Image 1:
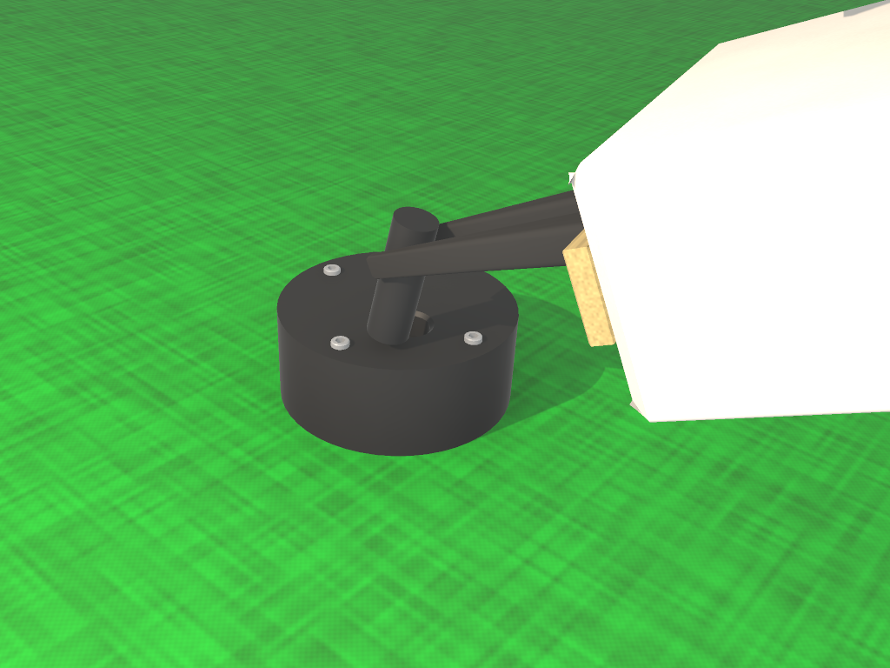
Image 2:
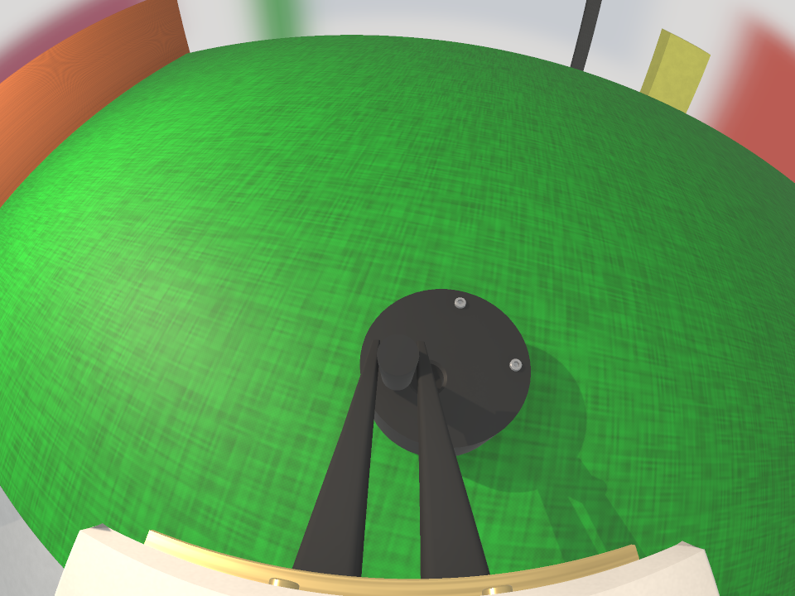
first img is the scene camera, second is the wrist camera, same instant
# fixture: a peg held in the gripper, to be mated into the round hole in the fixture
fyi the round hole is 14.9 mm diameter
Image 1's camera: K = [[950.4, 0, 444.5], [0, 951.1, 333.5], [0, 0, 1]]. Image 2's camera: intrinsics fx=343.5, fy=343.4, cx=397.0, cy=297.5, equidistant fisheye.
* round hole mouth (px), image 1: [406, 323]
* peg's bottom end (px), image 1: [387, 331]
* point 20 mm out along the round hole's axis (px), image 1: [408, 266]
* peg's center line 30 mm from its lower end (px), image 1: [408, 248]
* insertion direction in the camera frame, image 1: [-0.05, 0.86, 0.51]
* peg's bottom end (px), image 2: [397, 375]
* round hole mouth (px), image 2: [427, 377]
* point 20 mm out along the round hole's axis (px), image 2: [432, 359]
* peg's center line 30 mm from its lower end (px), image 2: [397, 360]
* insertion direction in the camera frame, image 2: [-0.01, 0.56, 0.83]
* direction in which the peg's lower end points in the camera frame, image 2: [-0.01, 0.38, 0.93]
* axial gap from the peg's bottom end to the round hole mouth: 4 mm
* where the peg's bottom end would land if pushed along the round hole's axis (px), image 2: [396, 378]
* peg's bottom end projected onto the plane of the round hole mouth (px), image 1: [387, 342]

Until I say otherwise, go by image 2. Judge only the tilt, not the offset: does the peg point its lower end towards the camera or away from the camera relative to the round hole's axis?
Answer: away

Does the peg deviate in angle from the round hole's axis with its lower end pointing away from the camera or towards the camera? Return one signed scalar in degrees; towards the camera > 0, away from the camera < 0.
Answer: -11.7

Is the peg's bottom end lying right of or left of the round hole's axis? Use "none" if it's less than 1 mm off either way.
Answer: left

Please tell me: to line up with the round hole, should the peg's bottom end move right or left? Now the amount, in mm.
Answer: right, 13 mm

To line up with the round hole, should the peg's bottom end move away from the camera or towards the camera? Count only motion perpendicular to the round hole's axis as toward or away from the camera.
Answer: away
